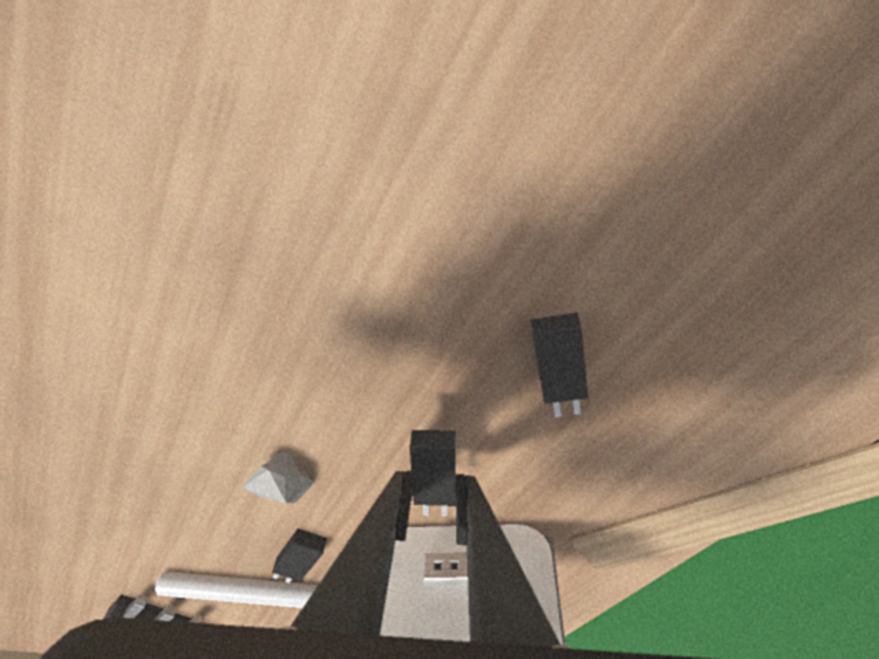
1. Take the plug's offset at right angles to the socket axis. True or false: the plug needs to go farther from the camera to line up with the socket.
False
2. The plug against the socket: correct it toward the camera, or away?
toward the camera
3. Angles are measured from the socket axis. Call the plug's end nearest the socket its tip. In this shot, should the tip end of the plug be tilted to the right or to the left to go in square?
It should be tilted to the right.
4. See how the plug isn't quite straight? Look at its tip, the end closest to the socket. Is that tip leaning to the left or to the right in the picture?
Left
